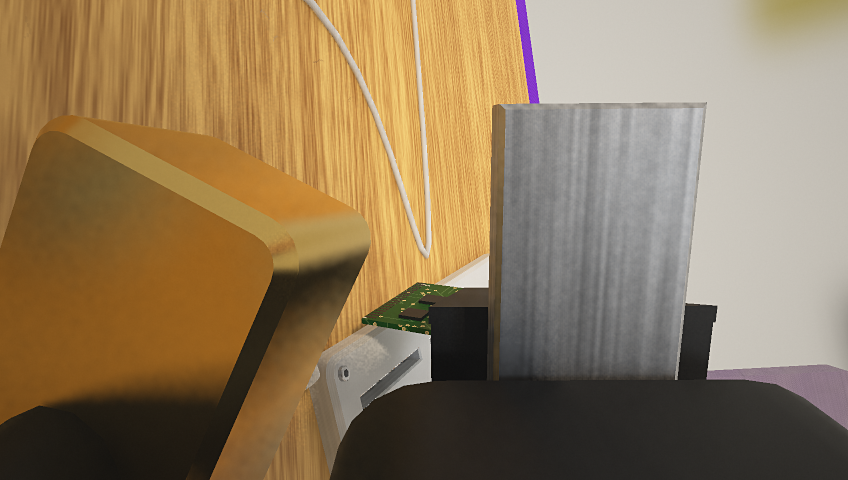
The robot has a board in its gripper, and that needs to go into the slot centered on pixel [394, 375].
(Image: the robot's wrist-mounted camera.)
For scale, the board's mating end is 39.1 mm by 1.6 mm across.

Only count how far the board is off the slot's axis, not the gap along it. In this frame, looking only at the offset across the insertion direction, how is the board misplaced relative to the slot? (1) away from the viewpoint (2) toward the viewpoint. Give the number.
2
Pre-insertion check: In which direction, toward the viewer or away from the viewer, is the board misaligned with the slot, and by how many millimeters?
Toward the viewer, 2.9 mm
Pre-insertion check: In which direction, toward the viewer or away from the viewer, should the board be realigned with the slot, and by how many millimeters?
Away from the viewer, 2.9 mm
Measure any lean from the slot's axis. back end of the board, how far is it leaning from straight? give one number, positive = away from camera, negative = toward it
+3°
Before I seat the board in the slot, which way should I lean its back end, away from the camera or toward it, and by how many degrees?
Toward the camera, by 3 degrees.
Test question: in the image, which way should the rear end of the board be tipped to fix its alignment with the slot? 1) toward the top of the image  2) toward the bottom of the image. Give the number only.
1
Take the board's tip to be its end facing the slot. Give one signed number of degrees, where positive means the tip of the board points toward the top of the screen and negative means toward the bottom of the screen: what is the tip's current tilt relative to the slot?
14
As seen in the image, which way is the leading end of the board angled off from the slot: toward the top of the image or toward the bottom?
top
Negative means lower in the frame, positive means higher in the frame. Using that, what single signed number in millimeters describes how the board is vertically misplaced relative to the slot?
+24.3 mm
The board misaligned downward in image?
No
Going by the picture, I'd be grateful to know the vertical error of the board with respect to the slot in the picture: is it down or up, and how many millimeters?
Up, 24.3 mm
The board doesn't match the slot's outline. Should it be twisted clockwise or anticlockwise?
clockwise
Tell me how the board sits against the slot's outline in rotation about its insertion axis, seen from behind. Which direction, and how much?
Counterclockwise, 3 degrees
